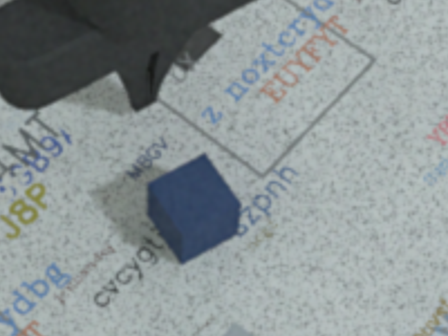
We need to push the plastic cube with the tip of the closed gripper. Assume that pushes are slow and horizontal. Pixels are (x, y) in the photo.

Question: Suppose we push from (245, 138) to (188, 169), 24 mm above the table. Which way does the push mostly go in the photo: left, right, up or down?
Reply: left

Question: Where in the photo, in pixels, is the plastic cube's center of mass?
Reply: (193, 209)

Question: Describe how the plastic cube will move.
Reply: It slides, and turns counterclockwise by about 30° (seen from above).
